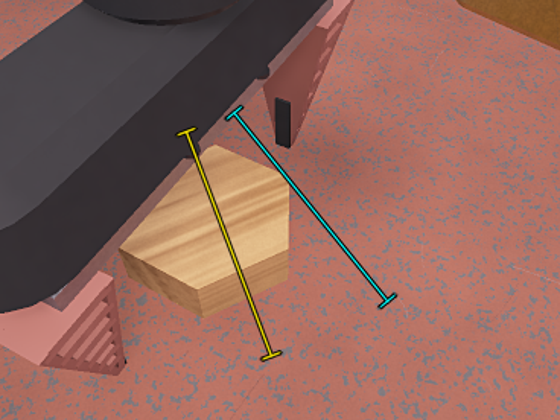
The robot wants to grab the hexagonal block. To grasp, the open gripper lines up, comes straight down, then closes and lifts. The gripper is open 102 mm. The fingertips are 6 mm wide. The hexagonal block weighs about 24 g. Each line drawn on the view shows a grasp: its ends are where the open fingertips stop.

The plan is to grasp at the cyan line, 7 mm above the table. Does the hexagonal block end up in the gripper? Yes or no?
No
